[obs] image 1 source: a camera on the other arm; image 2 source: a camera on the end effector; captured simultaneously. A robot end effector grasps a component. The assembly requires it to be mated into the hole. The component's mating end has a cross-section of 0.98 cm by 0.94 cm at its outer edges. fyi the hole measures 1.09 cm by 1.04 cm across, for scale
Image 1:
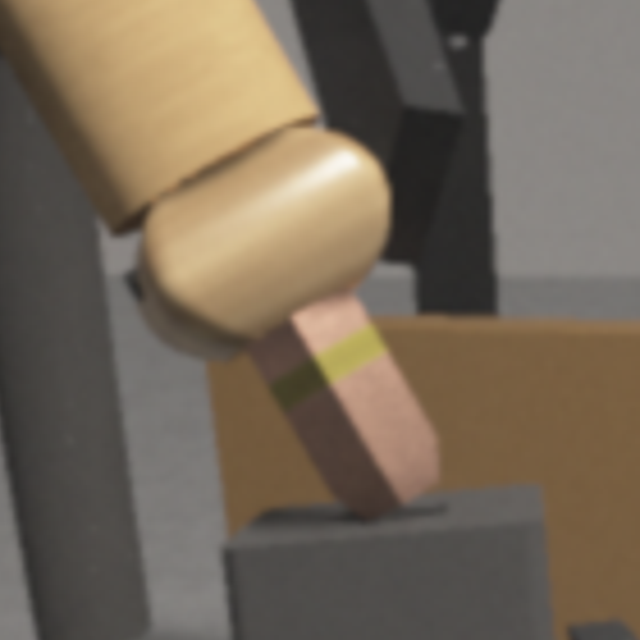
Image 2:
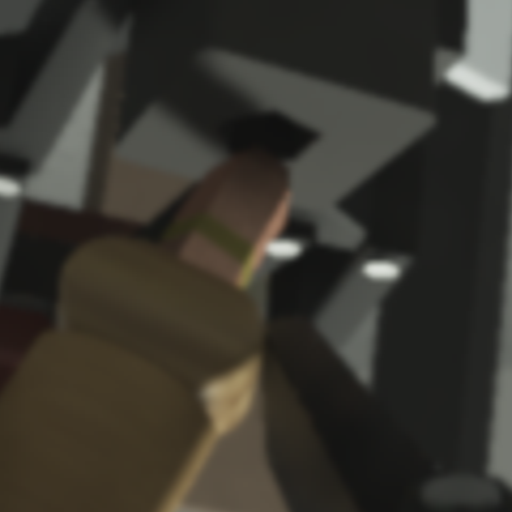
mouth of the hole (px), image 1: (391, 513)
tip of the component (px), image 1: (405, 499)
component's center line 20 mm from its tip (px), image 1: (281, 289)
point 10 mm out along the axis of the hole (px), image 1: (379, 397)
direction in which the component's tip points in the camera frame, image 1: [0.51, 0.86, 0.10]
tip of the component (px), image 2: (263, 169)
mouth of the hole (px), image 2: (267, 137)
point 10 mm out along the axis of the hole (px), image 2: (260, 223)
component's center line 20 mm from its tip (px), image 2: (176, 308)
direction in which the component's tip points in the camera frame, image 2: [0.50, -0.72, 0.48]
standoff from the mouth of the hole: 2 mm
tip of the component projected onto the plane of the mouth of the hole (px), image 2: (264, 156)
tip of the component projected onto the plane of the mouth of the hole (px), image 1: (406, 518)
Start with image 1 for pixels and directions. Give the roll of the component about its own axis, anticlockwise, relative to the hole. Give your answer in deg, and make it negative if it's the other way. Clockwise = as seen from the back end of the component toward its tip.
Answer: 21
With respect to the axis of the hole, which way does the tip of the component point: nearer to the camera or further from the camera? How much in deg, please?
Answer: nearer, 3°
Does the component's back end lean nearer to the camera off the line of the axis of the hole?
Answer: no
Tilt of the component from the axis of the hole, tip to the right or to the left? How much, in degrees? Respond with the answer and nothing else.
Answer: right, 25°
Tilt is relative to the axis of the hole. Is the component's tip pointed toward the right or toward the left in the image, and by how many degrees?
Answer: Toward the right, 25°
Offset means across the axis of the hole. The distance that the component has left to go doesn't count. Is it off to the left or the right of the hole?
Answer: right
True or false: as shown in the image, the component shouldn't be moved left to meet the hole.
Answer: False
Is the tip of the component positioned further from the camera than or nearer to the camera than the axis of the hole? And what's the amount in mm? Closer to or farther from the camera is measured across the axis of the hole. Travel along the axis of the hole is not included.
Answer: nearer, 4 mm
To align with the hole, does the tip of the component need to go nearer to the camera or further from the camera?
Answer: further
